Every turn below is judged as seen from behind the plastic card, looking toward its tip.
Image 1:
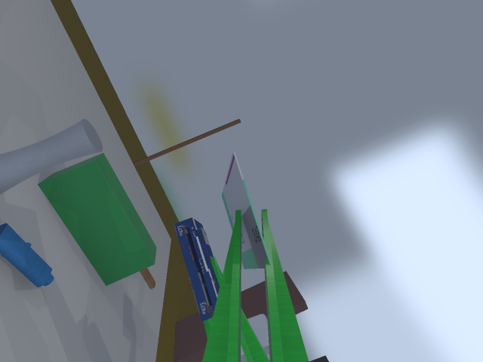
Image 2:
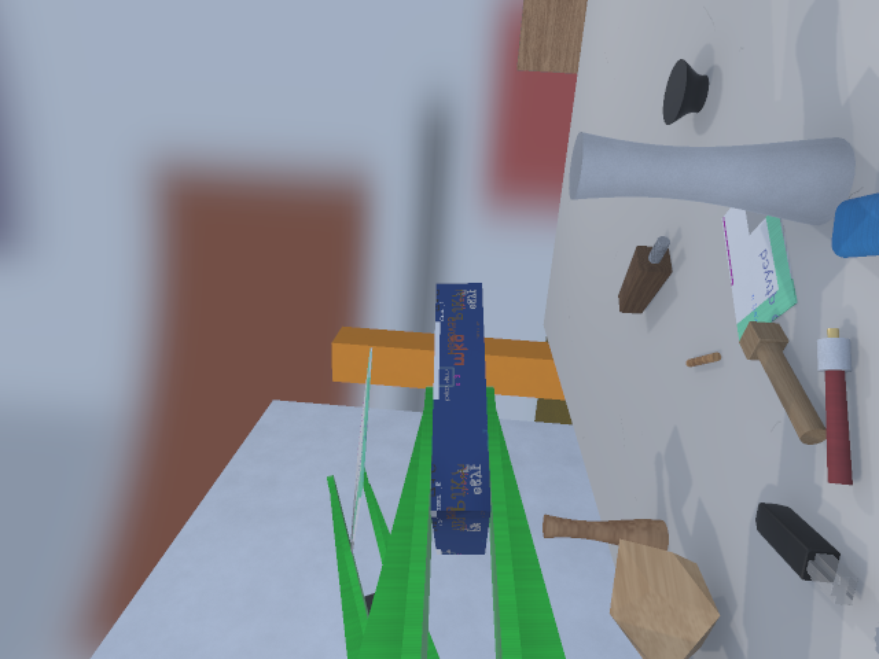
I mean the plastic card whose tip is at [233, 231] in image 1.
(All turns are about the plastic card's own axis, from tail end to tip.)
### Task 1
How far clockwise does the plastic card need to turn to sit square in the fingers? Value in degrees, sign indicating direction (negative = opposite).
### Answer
16.7

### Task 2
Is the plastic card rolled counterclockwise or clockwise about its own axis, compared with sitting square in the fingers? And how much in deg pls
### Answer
counterclockwise, 16.7°
